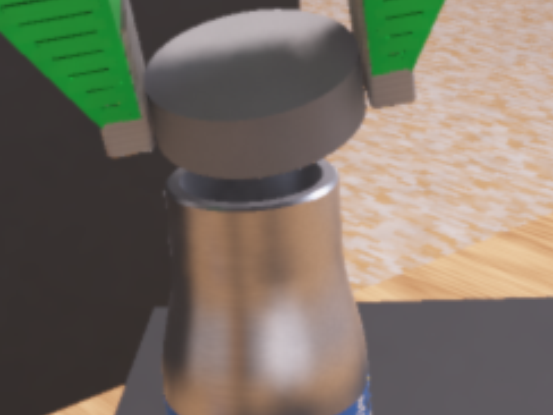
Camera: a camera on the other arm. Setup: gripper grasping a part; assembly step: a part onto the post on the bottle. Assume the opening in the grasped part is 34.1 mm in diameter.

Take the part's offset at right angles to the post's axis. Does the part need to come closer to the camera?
No.
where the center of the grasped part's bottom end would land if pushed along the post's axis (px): (266, 184)
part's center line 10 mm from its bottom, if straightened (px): (258, 66)
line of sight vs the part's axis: 59°
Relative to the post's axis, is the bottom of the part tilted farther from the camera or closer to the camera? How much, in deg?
farther, 14°
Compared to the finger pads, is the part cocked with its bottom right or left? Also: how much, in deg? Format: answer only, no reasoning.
0°
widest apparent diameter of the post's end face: 168 px
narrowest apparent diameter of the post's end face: 57 px
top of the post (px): (251, 176)
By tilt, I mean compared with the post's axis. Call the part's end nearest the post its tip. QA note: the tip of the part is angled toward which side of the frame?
Right
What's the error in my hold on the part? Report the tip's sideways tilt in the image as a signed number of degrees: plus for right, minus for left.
6°
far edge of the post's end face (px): (250, 149)
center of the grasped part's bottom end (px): (261, 118)
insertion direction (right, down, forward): [0.05, 0.94, 0.33]
